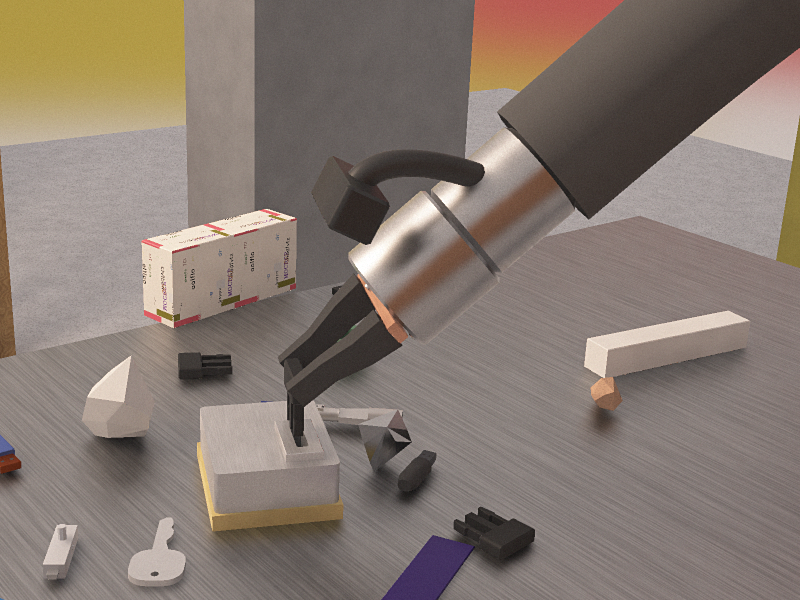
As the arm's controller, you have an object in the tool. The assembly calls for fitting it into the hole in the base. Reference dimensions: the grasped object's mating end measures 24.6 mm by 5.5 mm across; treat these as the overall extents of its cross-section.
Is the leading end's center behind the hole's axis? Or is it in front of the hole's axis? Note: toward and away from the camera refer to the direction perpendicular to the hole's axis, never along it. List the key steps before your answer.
Leading end at (295, 427), hole at (298, 435)
Gap along the axis ≈ 0.2 mm
Pushed straight in, it lands at (295, 427)
Its miss has a component of 8.3 px away from the viewer
Scale that way ≈ 0.84 px/mm
Offset = 8.3 / 0.84 = 9.9 mm
So: behind
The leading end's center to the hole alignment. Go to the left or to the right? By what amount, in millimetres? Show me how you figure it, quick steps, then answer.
Leading end at (295, 427), hole at (298, 435)
Gap along the axis ≈ 0.2 mm
Pushed straight in, it lands at (295, 427)
Its miss has a component of 3.9 px to the left
Scale that way ≈ 1.82 px/mm
Offset = 3.9 / 1.82 = 2.1 mm
So: 2.1 mm right
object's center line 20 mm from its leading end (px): (295, 394)
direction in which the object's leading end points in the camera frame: [-0.04, 0.93, 0.36]
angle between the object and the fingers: 49 deg
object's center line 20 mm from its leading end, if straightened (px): (295, 394)
